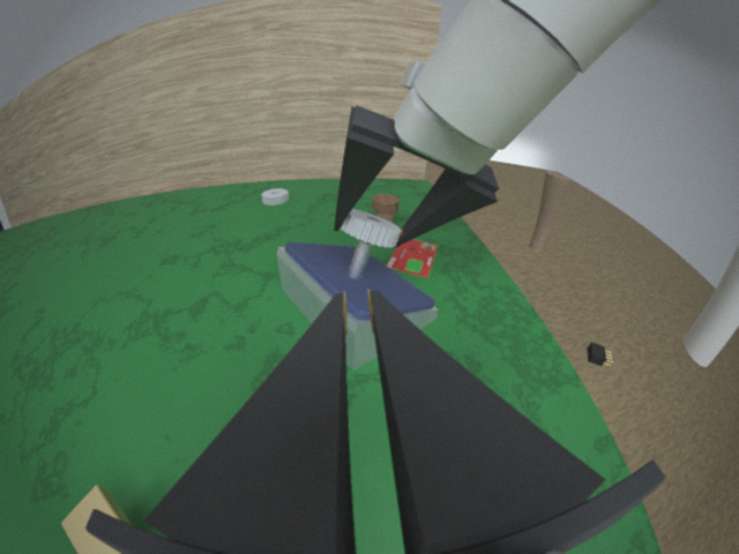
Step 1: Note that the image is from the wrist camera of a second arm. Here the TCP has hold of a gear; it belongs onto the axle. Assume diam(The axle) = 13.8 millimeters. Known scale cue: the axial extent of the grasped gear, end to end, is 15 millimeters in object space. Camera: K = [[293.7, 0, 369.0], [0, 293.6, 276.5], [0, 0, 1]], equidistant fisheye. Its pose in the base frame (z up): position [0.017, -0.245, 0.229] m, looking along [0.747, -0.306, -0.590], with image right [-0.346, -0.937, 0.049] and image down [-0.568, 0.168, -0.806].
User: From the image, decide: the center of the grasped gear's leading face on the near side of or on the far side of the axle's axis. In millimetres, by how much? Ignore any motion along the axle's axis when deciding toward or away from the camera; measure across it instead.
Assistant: Unclear from this view: somewhere between 4.0 mm to the near side and 14.0 mm to the far side. A closer look or another angle would help.

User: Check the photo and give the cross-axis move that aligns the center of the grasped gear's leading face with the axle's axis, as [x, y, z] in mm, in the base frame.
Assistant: [-0.3, -1.3, -0.5]

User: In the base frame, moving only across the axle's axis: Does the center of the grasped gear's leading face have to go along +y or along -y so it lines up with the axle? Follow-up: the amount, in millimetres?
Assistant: -y, 1.3 mm

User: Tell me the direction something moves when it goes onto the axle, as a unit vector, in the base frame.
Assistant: [-0.12, 0.36, -0.93]

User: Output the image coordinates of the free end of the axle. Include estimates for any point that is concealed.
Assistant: (366, 242)

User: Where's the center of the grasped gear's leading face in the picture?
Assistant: (367, 235)

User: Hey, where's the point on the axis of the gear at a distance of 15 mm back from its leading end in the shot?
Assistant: (373, 219)

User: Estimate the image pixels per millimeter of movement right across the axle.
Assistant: 1.1

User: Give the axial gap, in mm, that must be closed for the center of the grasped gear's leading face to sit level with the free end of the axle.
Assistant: 6.7 mm

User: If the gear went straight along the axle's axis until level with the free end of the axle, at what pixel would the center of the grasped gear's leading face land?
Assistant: (365, 241)
